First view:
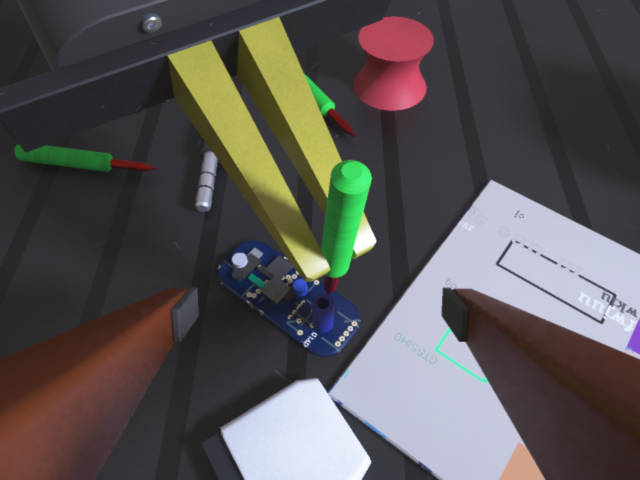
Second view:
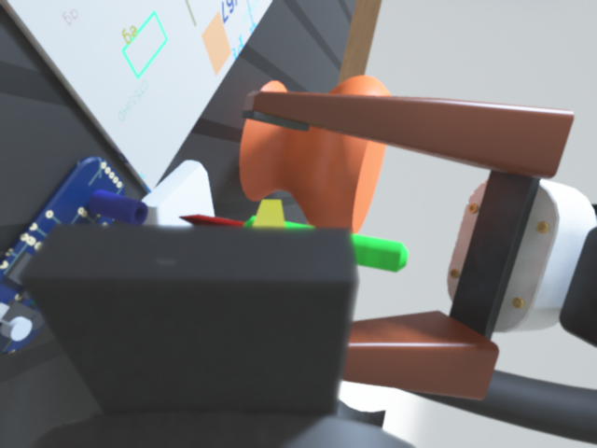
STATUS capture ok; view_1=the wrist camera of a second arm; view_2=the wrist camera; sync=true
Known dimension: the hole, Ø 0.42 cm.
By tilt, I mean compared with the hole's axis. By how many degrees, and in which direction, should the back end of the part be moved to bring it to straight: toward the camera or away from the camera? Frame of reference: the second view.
6°, toward the camera

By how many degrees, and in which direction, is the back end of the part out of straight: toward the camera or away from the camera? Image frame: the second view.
6°, away from the camera

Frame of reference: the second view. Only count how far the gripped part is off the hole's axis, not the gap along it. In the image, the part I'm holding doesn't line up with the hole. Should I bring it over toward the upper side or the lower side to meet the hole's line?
lower

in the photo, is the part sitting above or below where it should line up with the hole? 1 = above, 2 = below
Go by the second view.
1

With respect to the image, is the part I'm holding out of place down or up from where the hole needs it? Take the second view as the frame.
up

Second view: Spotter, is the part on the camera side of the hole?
No

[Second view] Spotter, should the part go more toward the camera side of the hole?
Yes

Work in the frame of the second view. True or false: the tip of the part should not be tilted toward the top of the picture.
False

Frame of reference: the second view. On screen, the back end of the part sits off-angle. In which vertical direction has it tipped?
Up
